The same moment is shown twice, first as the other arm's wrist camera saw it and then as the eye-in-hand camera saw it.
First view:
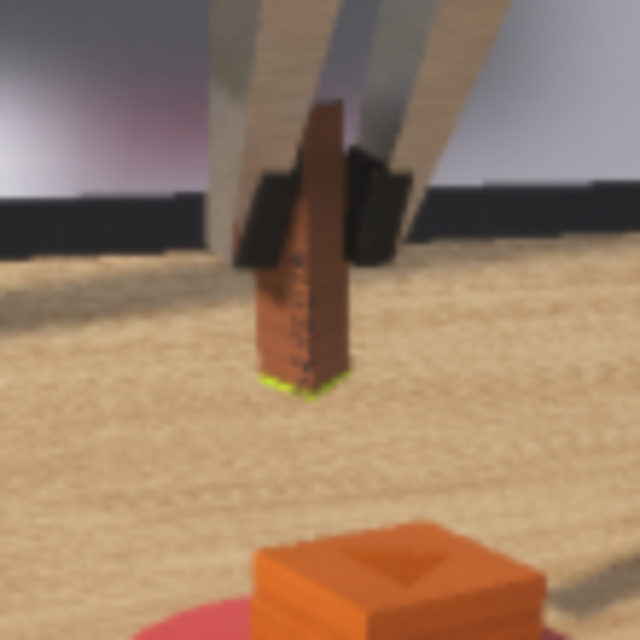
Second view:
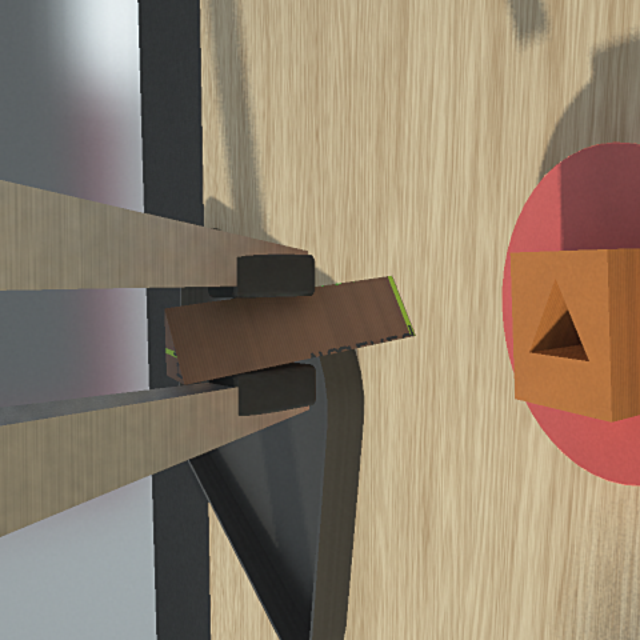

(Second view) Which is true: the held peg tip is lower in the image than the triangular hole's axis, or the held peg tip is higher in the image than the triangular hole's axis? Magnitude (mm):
6.5 mm higher
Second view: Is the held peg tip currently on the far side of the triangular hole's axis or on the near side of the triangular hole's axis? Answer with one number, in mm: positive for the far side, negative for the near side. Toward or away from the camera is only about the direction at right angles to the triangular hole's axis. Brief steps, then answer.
The second view: tip at (397, 314), triangular hole at (557, 330)
The first view: tip at (306, 386), triangular hole at (399, 562)
Let g be the gap along the axis, d the offset away from the second view's camera, and s the offset downward in the second view
s ≈ -6.5 mm
In the second view it looks 31.8 mm out along the axis: 0.75 g + 0.66 d + 0.02 s = 31.8
In the first view it looks -15.0 mm across the axis (right is positive): -0.7 d - 0.72 s = -15.0
Solving: g = 17.8 mm, d = 28.1 mm
=> 28.1
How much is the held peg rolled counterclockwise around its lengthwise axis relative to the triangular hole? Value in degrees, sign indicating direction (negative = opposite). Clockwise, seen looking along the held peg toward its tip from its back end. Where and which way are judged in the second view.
0
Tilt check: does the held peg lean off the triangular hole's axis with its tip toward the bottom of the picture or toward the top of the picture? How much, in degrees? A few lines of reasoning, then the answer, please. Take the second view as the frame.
Tip at (397, 314)
30 mm back along its center line: (243, 342)
If it were straight, that would be at (242, 328)
The difference has a component of 14.5 px toward the bottom of the picture
At about 5.72 px/mm, that's 14.5 / 5.72 = 2.5 mm
Its back end leans asin(2.5 / 30) = 5° that way, so its tip points toward the top of the picture
=> 5° up
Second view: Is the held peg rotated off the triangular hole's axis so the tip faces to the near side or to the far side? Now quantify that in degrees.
1° to the near side
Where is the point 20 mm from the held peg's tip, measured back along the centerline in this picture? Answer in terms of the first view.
(302, 252)
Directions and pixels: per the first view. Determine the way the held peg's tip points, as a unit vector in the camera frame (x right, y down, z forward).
[0.03, 0.98, 0.21]
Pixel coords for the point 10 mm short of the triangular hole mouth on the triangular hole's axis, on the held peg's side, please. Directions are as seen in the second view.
(514, 336)
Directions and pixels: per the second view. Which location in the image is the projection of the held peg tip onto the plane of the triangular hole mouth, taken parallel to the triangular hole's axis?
(470, 307)
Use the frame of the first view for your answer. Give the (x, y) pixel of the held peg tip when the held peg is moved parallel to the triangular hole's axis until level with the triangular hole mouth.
(302, 502)
